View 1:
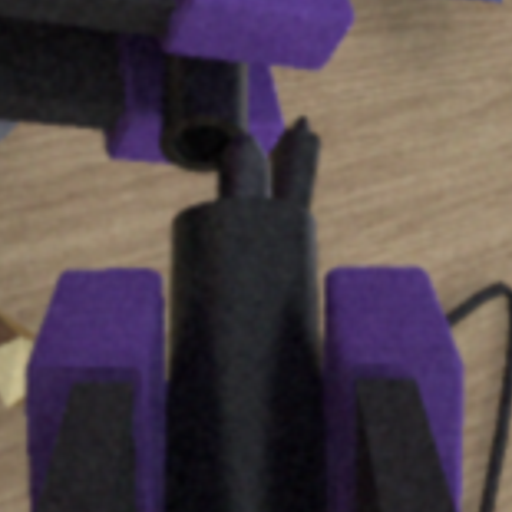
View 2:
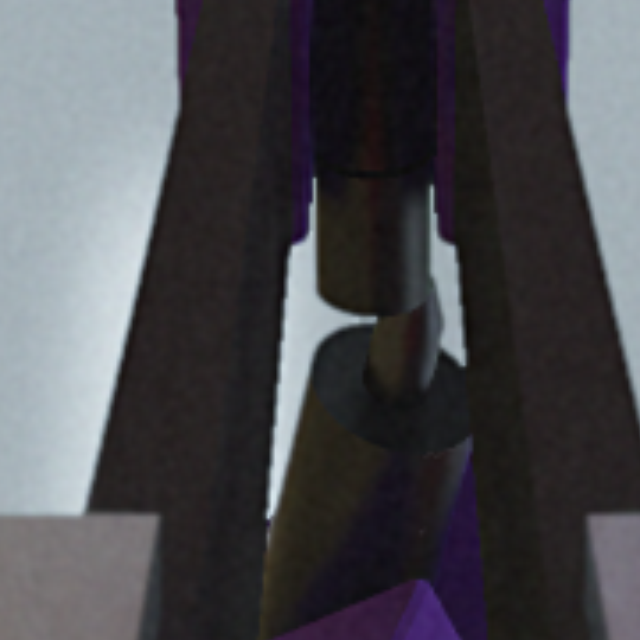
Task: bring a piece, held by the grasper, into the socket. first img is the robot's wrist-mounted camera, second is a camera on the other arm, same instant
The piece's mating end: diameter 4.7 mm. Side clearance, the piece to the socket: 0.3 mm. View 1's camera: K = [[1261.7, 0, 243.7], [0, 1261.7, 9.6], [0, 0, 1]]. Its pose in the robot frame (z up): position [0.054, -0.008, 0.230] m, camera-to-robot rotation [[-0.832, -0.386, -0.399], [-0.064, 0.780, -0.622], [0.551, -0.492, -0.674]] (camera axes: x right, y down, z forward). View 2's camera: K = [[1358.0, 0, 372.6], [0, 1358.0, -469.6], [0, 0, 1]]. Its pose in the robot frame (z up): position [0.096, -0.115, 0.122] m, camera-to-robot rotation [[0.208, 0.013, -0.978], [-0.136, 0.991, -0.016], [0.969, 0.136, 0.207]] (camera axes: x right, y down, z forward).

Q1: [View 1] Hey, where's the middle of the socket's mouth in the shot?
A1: [203, 145]
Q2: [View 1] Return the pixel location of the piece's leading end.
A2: [243, 138]
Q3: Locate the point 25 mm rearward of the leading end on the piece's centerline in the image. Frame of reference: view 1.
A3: [245, 439]
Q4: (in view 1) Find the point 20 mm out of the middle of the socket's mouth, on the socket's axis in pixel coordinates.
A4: [201, 350]
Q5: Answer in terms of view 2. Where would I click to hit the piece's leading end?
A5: [421, 279]
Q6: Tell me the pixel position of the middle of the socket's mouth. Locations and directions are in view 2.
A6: [373, 283]
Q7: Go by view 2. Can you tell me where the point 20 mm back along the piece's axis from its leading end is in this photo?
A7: [355, 542]
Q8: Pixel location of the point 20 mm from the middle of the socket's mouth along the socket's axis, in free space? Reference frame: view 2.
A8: [373, 580]
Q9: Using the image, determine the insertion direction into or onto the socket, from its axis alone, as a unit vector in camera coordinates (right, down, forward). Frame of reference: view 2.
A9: [0.00, -1.00, -0.01]
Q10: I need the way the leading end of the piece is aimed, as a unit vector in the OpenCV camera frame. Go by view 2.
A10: [0.23, -0.97, -0.09]
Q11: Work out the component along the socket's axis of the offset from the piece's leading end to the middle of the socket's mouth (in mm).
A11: 1 mm
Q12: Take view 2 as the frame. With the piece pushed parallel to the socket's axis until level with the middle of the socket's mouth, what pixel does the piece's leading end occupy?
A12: [421, 263]
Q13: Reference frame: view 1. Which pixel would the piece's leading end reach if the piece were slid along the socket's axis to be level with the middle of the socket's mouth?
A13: [243, 128]
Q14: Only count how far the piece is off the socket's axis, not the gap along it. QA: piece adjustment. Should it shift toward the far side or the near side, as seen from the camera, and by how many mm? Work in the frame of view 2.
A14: Near side, 2 mm
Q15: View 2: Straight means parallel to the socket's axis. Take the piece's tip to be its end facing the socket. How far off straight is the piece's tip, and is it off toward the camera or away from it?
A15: 5°, toward the camera
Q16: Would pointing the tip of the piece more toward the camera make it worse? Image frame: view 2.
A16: Yes
